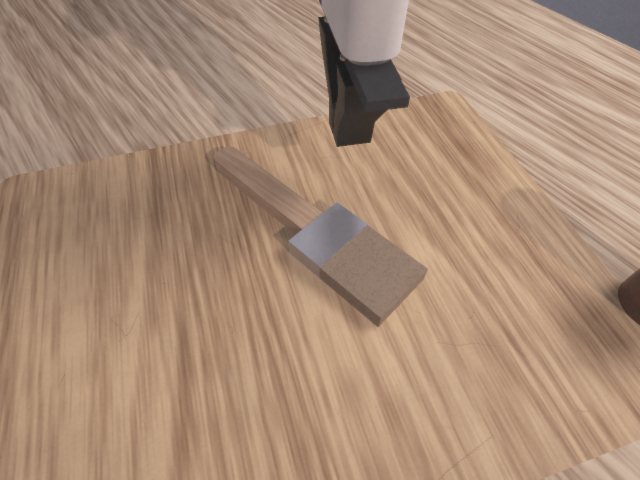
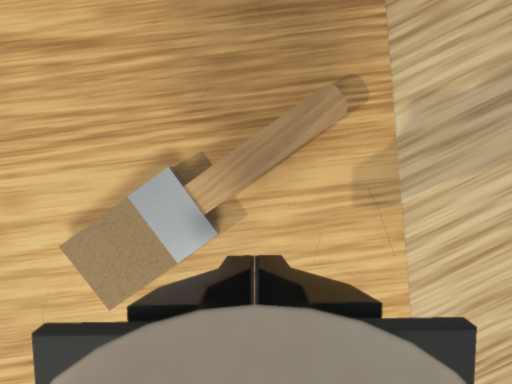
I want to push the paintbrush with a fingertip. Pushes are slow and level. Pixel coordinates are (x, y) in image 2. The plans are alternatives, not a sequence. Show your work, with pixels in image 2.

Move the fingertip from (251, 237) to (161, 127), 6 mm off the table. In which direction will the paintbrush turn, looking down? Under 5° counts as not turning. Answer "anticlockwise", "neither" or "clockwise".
Center of mass: (190, 203)
Looking along the push, its line passes 14 mm right of the center of mass.
Pushing on the right turns it counterclockwise.
Answer: anticlockwise

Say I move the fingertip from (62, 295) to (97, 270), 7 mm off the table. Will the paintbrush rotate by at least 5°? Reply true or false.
Center of mass: (190, 203)
The line of the push goes through the center of mass.
That leaves almost no lever to turn it.
Answer: false
